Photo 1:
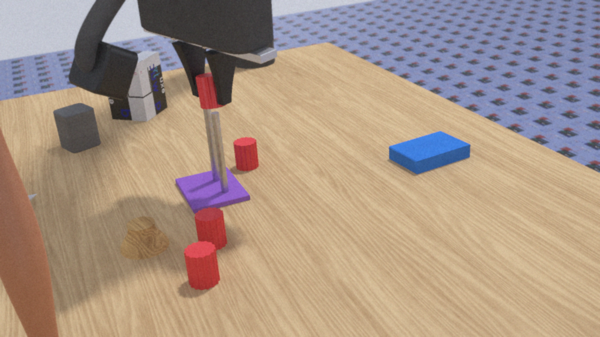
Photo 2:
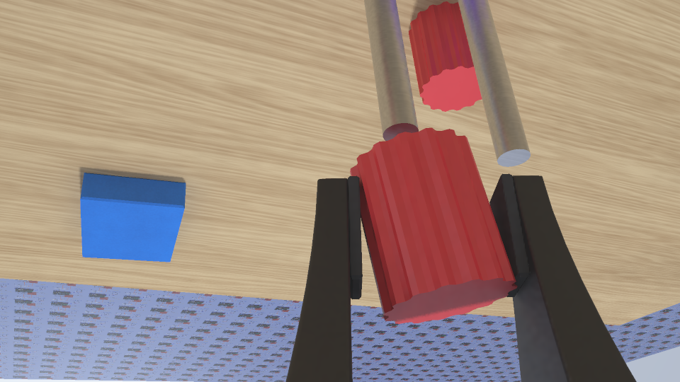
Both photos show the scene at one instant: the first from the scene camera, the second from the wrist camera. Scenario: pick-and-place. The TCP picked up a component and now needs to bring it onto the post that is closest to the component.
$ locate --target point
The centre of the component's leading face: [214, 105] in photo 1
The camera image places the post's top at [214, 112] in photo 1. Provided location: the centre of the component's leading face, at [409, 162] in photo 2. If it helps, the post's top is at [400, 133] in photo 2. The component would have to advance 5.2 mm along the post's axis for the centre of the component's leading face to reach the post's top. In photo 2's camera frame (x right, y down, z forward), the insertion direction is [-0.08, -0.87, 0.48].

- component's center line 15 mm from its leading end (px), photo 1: [210, 86]
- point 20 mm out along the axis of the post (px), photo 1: [211, 87]
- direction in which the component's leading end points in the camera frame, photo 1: [0.12, 0.94, 0.31]
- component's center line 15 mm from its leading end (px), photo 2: [433, 246]
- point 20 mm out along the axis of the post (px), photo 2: [417, 243]
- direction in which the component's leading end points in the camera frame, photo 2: [-0.19, -0.88, 0.43]
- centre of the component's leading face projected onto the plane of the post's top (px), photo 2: [405, 135]
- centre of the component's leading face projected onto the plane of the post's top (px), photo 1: [214, 112]
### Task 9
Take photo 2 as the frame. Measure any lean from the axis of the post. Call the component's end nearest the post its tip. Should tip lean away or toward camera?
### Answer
away
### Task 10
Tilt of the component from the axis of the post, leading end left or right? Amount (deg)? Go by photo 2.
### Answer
left, 6 deg
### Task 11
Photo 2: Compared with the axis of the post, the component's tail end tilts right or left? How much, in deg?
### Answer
right, 6 deg
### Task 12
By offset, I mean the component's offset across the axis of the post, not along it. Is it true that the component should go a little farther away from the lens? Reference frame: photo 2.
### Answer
No
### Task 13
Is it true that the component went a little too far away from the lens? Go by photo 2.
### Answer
Yes
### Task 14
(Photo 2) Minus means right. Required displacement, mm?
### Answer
0.7 mm
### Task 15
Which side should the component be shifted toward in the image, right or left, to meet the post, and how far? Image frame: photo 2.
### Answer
Left, 0.7 mm
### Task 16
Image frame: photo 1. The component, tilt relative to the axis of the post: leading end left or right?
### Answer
right
